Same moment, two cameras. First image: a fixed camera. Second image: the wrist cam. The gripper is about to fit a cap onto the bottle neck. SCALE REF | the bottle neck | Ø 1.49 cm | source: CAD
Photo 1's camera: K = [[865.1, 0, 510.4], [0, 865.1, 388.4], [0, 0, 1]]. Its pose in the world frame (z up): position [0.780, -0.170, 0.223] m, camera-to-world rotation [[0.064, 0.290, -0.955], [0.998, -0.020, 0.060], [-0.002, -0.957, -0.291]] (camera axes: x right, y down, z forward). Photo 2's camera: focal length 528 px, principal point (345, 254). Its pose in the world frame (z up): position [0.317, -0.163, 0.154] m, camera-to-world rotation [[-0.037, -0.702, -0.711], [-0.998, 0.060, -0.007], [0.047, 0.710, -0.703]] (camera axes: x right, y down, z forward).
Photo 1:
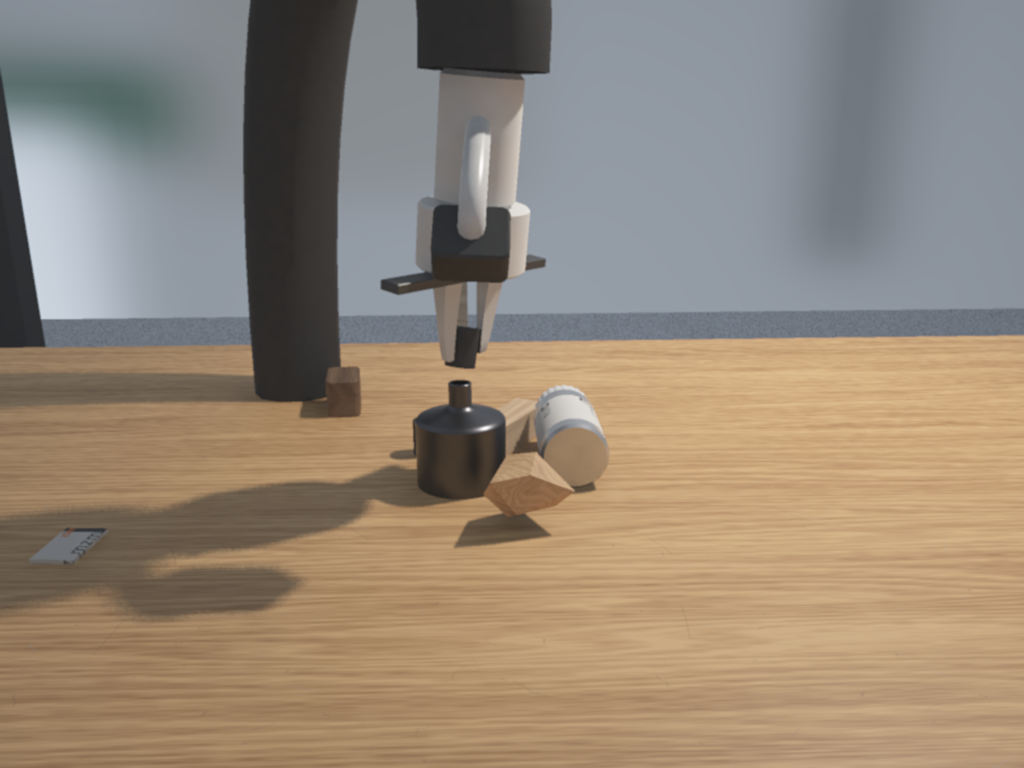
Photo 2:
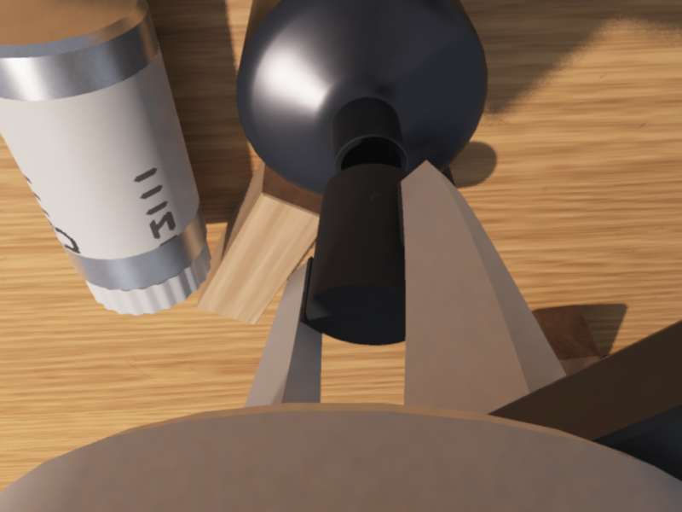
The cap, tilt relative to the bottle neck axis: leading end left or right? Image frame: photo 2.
Right
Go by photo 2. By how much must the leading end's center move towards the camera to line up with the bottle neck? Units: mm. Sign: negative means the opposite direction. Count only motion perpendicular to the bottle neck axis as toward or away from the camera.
-0.1
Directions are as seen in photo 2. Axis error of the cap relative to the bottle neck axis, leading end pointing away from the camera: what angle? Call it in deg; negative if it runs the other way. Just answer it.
-8
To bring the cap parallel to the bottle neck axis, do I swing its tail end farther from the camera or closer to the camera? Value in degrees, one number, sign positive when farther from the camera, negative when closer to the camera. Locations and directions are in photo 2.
-8
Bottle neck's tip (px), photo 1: (459, 382)
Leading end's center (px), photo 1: (459, 366)
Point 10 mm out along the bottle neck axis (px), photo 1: (459, 367)
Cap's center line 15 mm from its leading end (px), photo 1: (462, 342)
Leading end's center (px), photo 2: (375, 200)
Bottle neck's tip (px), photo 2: (371, 167)
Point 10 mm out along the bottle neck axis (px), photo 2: (375, 199)
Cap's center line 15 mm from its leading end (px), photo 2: (370, 267)
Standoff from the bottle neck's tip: 10.5 mm
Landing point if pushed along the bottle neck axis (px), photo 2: (370, 167)
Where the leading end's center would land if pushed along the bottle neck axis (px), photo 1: (460, 382)
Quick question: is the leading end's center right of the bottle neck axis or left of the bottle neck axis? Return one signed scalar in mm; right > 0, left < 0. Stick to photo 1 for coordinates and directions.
0.1
